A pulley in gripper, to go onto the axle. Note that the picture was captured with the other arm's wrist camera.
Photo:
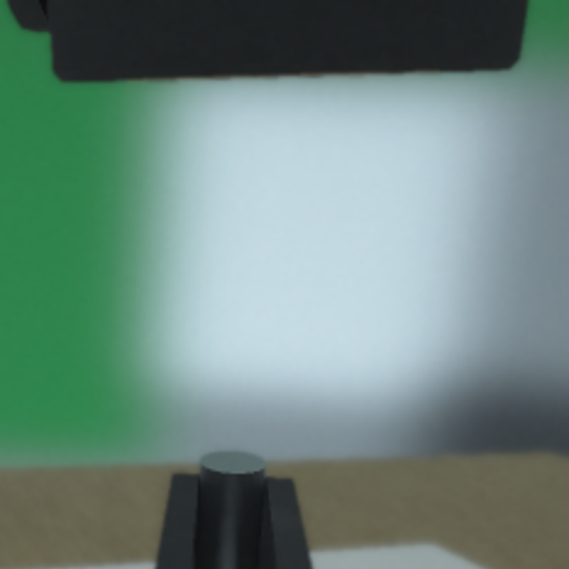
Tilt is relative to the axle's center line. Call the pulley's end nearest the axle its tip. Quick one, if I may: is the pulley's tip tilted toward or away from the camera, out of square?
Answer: Away
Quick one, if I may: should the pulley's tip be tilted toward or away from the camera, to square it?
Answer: Toward
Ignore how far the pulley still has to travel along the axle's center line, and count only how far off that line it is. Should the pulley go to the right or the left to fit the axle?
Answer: It should go to the left.
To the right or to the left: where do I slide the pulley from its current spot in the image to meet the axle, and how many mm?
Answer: To the left, 1.9 mm
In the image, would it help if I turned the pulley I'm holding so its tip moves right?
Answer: No
